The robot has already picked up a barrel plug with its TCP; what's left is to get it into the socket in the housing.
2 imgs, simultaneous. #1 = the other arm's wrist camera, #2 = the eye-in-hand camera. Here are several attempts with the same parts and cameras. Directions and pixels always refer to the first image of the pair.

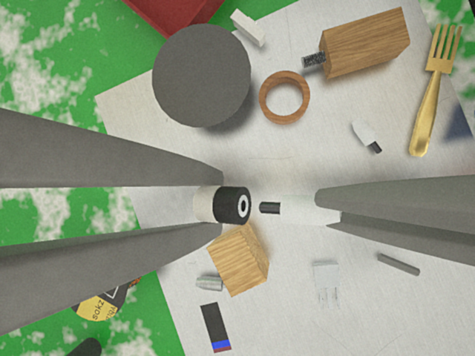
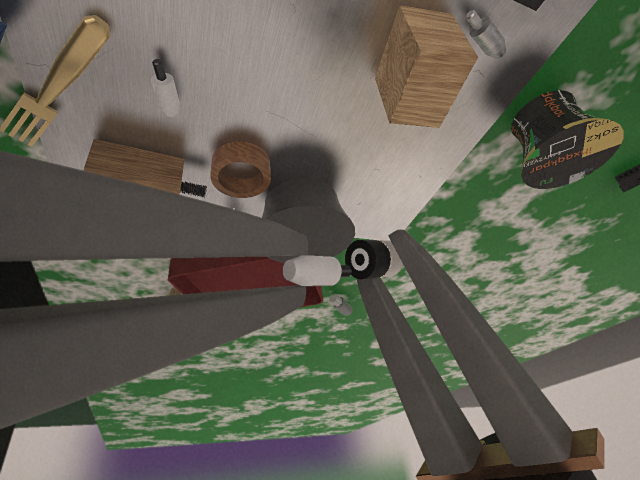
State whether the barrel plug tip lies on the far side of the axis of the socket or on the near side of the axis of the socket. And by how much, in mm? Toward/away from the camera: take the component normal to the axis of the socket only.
near side, 5 mm
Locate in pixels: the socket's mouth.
(243, 205)
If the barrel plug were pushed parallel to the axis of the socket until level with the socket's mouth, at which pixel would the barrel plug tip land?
(238, 205)
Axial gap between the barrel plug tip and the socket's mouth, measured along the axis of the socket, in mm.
11 mm

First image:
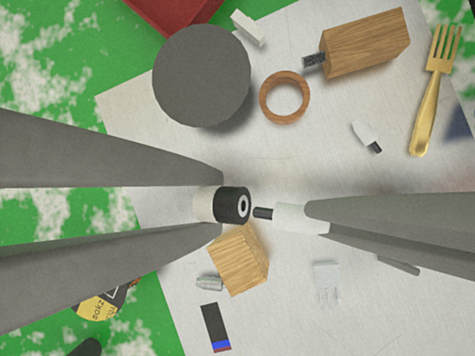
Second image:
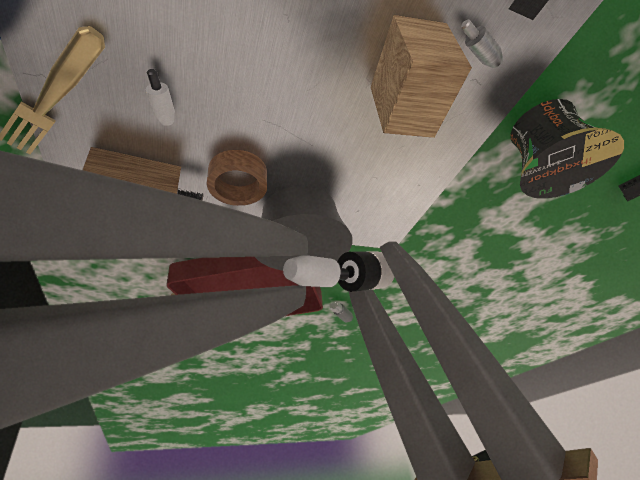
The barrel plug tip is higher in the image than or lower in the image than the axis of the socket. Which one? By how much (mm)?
lower, 2 mm
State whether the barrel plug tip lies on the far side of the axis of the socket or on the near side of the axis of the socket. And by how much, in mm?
near side, 2 mm
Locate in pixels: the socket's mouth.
(243, 205)
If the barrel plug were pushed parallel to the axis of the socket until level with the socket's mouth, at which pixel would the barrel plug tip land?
(241, 210)
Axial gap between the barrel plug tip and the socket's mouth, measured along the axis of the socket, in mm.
7 mm

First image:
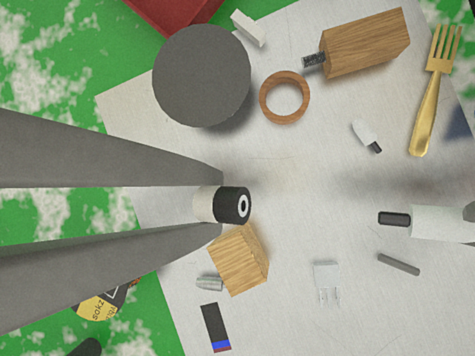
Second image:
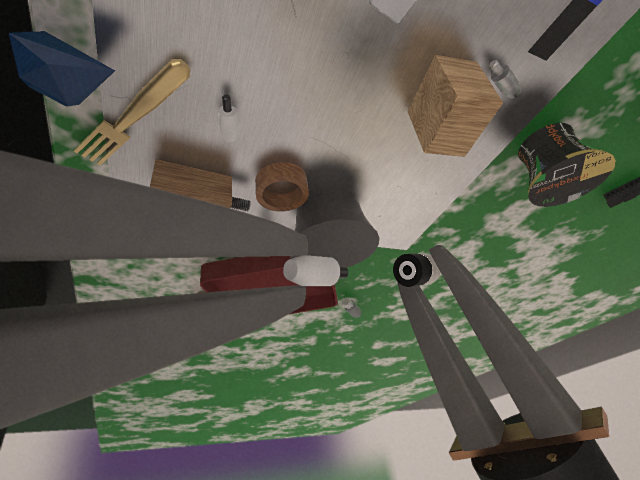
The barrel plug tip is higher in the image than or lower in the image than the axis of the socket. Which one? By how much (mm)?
lower, 1 mm
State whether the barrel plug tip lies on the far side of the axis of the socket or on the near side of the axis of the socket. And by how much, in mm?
far side, 1 mm
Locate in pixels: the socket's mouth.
(243, 205)
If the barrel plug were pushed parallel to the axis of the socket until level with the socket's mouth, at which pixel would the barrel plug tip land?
(244, 208)
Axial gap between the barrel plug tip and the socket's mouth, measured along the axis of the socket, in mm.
59 mm
